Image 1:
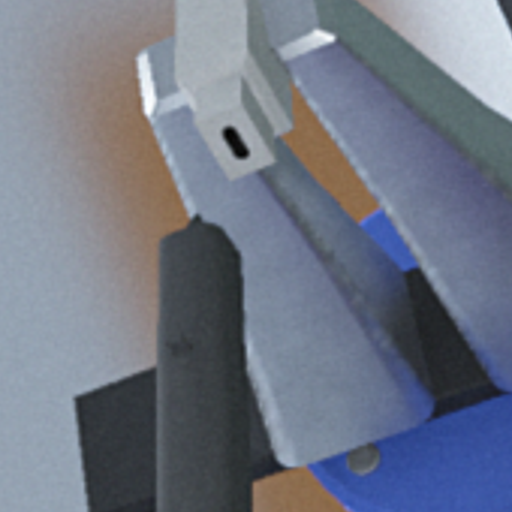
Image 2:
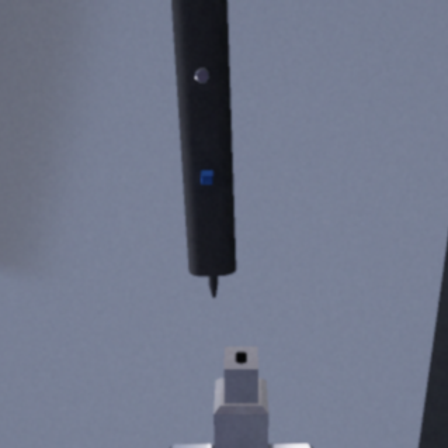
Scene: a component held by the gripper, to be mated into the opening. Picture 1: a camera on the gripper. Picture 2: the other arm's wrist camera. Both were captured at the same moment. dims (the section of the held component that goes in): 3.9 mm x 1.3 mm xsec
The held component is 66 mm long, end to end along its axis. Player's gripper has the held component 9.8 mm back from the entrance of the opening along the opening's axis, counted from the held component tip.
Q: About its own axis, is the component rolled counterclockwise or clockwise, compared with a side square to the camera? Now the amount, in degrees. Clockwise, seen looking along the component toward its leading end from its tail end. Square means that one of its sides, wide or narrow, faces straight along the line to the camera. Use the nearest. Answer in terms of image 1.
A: counterclockwise, 27 degrees
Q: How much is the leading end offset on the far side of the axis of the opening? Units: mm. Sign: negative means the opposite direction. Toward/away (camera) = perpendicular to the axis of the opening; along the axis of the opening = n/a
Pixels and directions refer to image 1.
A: +1.7
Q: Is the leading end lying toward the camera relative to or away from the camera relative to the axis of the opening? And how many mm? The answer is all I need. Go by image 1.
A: away, 1.7 mm
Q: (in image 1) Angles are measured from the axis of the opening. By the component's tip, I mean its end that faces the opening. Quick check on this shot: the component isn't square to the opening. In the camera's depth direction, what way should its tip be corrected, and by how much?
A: Away from the camera, 5°
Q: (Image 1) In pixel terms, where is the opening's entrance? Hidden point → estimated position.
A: (235, 143)
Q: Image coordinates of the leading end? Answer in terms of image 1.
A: (199, 219)
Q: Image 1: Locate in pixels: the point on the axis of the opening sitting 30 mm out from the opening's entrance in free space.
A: (239, 350)
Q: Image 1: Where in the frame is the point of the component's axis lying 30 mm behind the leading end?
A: (204, 472)
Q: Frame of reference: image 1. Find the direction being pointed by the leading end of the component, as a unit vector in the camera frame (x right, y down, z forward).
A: [-0.01, -0.75, 0.67]
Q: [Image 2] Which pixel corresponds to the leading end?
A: (214, 295)
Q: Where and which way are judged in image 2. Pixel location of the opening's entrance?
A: (241, 357)
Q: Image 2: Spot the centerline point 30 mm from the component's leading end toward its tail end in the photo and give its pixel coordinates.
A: (203, 76)
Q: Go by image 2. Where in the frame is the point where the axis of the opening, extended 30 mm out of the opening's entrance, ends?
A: (241, 151)
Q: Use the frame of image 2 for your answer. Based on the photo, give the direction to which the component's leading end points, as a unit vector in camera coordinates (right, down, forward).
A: [0.03, 0.87, 0.48]
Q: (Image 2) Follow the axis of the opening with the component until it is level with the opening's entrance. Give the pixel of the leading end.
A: (215, 357)
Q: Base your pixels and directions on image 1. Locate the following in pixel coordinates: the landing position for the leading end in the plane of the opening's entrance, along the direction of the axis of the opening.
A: (200, 158)
